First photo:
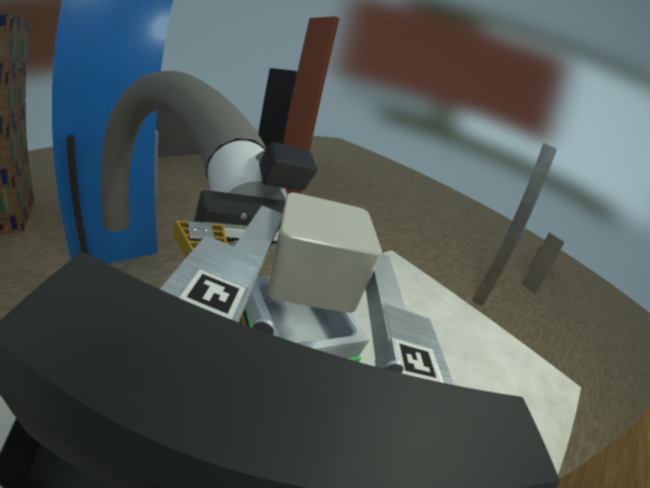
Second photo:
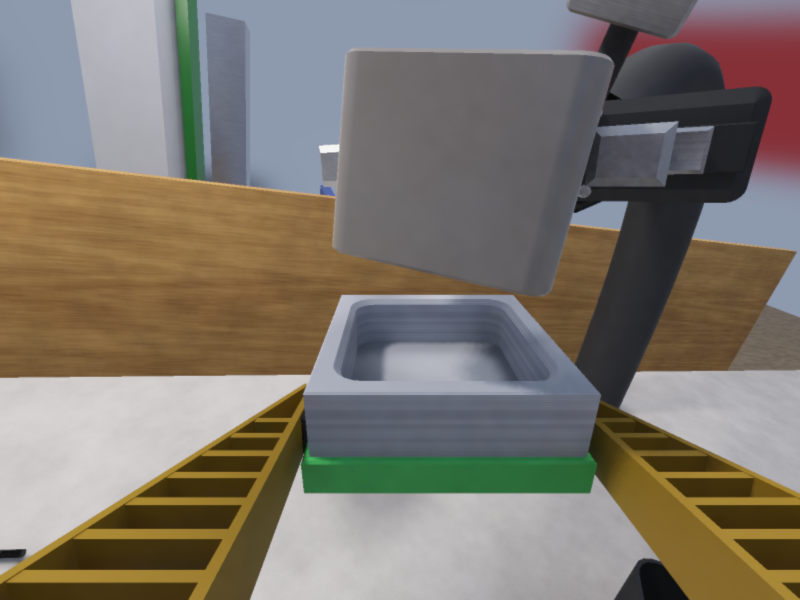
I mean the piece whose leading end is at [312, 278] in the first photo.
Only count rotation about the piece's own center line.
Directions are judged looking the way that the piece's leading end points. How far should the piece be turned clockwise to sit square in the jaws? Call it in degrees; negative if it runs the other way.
+6
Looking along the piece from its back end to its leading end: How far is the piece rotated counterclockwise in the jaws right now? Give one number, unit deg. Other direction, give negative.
+6
